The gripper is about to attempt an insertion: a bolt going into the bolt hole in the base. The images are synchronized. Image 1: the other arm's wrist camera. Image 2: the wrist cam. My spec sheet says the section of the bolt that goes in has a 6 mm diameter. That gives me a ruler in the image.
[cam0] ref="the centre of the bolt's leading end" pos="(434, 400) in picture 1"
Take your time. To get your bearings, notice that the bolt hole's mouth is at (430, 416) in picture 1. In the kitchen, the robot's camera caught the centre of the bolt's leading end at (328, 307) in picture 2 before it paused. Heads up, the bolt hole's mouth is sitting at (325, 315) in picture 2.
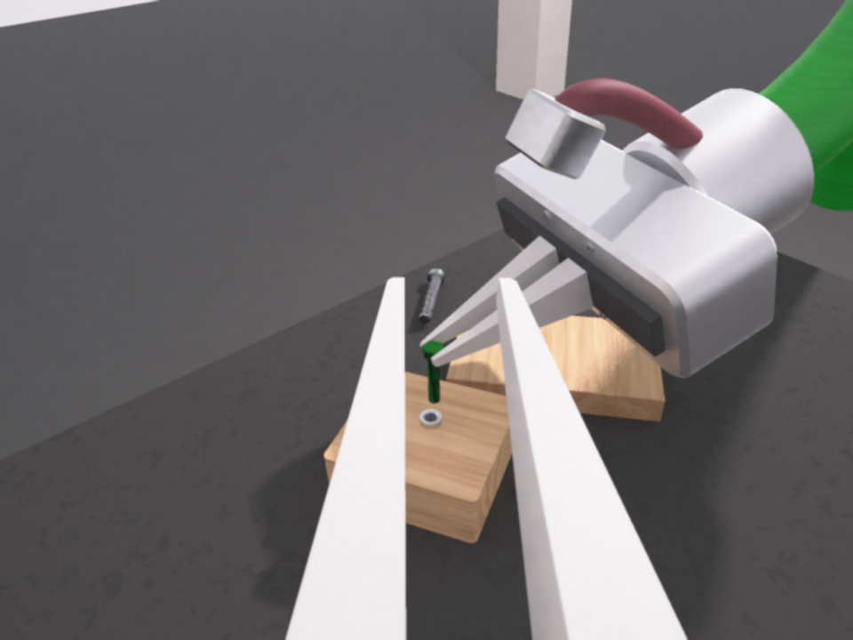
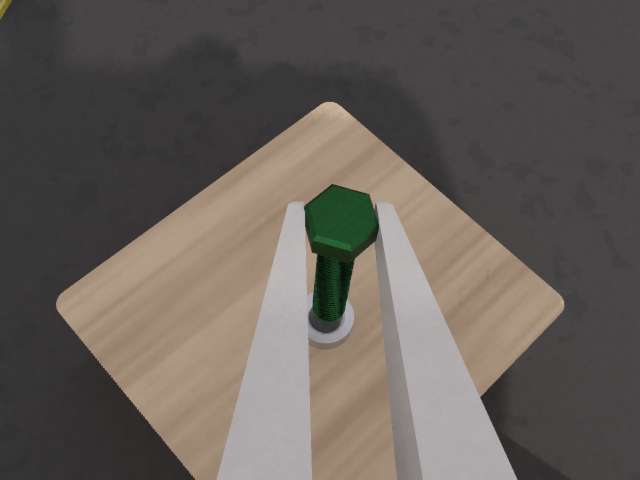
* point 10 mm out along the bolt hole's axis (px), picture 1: (430, 401)
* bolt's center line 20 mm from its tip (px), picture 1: (433, 368)
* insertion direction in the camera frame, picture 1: [0.03, 0.81, 0.59]
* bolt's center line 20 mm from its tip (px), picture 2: (335, 258)
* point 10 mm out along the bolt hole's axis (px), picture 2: (328, 295)
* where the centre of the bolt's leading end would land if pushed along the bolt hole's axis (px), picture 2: (325, 327)
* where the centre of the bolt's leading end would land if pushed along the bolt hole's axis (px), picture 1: (434, 415)
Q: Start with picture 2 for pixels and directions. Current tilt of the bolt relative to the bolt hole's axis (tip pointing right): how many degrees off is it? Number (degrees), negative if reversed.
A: 0
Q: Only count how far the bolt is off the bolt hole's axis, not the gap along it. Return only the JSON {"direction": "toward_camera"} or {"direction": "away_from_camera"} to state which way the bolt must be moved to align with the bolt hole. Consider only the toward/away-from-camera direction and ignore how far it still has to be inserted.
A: {"direction": "away_from_camera"}
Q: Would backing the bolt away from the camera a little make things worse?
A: No
